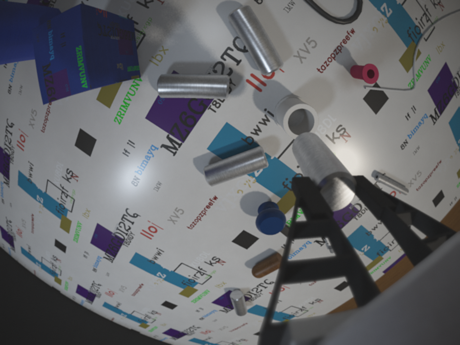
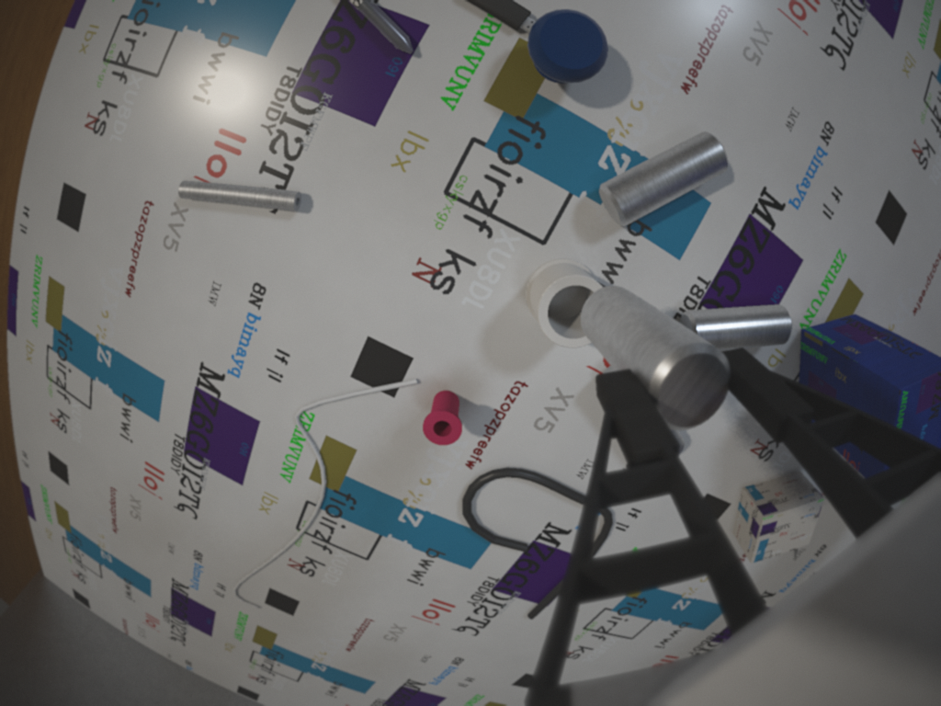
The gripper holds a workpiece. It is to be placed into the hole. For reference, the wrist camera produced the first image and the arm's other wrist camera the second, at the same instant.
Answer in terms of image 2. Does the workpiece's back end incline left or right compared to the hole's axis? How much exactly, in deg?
right, 3°
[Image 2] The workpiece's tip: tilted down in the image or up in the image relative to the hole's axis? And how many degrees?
down, 1°
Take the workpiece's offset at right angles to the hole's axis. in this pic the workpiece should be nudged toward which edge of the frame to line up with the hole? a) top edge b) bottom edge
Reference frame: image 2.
b
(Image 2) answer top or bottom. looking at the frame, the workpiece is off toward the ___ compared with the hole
top
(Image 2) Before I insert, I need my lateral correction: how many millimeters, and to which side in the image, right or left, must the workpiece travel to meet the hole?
5.1 mm, left
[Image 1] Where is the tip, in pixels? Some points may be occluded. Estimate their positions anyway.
[306, 146]
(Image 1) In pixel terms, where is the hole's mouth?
[301, 122]
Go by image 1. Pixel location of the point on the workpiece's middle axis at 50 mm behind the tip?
[325, 175]
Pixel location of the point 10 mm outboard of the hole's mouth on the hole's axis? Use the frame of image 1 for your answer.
[304, 124]
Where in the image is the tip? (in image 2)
[609, 315]
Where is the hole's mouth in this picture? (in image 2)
[575, 312]
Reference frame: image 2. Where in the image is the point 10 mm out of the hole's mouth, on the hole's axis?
[579, 318]
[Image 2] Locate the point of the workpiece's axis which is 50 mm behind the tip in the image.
[662, 361]
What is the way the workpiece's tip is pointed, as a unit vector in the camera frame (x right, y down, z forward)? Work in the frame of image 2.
[-0.04, -0.34, 0.94]
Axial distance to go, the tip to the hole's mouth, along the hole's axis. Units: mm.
41.1 mm
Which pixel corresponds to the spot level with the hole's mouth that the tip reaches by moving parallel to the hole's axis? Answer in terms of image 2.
[586, 291]
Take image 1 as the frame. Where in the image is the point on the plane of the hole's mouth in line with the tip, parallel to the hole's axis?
[293, 131]
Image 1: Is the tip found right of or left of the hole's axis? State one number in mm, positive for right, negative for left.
-6.7
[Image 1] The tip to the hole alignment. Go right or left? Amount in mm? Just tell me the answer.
right, 6.7 mm
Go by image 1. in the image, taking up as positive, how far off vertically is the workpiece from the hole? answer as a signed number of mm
-9.4 mm
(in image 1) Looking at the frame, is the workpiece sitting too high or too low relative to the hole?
Too low
